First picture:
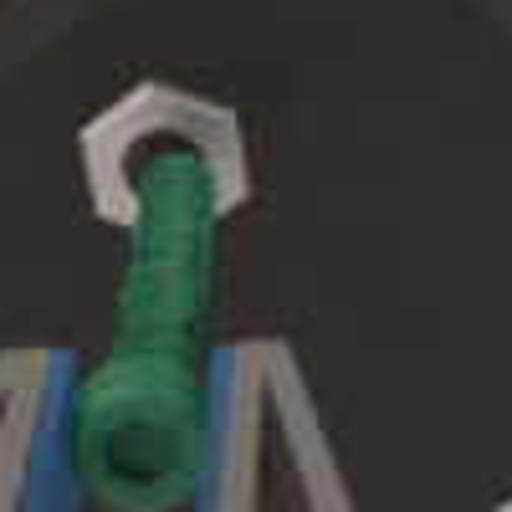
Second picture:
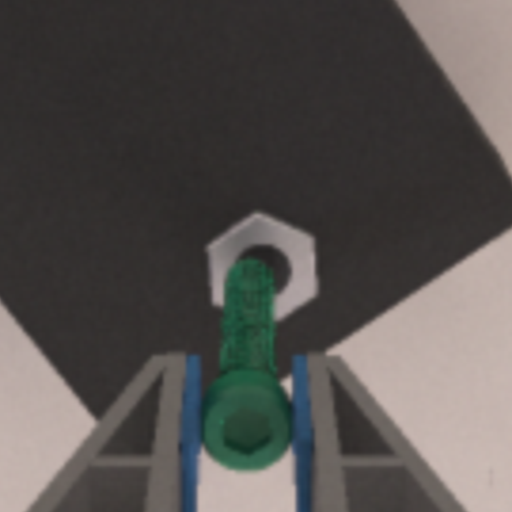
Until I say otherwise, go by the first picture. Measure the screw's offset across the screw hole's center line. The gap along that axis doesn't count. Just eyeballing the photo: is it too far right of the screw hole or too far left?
It's too far right.

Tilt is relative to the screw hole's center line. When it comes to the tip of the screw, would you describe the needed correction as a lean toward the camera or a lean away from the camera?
Toward

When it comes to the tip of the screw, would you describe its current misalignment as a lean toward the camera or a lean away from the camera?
Away

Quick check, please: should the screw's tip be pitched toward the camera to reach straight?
Yes
